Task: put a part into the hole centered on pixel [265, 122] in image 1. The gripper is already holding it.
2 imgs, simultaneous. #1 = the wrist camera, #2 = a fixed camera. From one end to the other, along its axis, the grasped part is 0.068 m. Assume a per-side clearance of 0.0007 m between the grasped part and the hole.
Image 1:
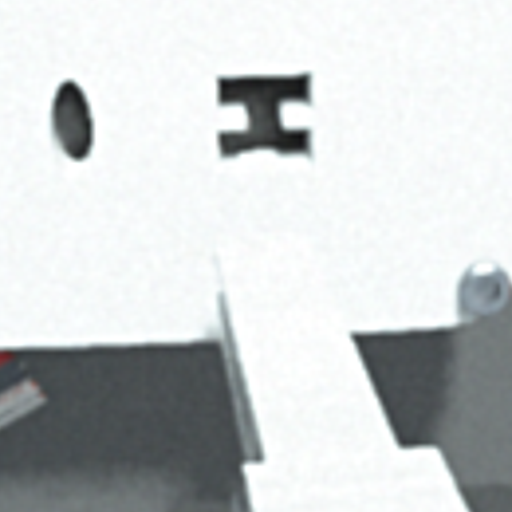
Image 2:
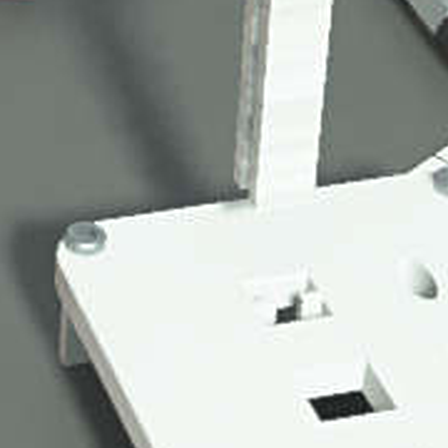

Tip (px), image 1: (259, 274)
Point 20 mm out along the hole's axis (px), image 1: (282, 178)
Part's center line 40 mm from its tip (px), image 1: (321, 475)
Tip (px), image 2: (273, 189)
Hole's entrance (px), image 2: (288, 299)
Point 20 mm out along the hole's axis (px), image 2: (302, 193)
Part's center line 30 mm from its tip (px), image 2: (286, 25)
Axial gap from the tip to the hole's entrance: 10.9 mm
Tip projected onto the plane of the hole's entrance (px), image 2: (266, 245)
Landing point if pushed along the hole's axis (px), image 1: (252, 238)
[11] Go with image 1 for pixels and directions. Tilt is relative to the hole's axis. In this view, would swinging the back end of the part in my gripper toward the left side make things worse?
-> No
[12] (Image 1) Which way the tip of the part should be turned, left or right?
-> It should be turned to the right.
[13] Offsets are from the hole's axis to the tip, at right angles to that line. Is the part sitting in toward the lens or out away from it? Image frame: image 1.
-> out
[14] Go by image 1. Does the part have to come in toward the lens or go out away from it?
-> in
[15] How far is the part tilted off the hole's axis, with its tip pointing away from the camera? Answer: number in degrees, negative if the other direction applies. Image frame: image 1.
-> -1
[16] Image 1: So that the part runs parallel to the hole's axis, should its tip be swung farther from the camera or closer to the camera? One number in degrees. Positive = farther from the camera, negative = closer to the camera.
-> 1
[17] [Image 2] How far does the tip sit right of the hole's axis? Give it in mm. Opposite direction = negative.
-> -4.5
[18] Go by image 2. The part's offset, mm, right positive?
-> -4.5 mm
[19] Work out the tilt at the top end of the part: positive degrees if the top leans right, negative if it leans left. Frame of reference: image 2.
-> -2°
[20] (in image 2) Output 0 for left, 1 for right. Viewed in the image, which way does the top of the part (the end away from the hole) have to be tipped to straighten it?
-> 1
